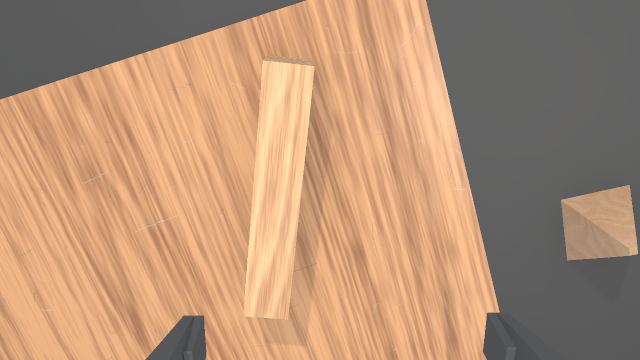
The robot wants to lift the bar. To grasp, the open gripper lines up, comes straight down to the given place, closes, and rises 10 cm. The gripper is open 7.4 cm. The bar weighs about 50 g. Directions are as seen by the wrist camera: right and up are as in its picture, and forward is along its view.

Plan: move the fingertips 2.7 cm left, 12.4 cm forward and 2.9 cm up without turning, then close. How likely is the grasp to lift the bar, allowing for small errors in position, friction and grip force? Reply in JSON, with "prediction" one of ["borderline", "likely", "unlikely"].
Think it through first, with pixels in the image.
Open fingertips: [201, 203] and [354, 202]
Their height above the table: 3.0 cm
Way in: clear.
Between the pads: nothing. They close 0.3 cm short of it.
Answer: {"prediction": "unlikely"}

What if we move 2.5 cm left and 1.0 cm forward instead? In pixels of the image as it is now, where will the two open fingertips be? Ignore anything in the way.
[123, 324] and [385, 322]

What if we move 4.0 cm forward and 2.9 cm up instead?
[230, 214] and [449, 213]

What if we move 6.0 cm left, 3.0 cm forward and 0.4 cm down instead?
[36, 320] and [270, 318]

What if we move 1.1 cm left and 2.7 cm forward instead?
[189, 309] and [425, 307]

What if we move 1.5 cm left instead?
[150, 334] and [429, 331]

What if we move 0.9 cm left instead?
[171, 334] and [450, 331]

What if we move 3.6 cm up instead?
[205, 199] and [484, 198]
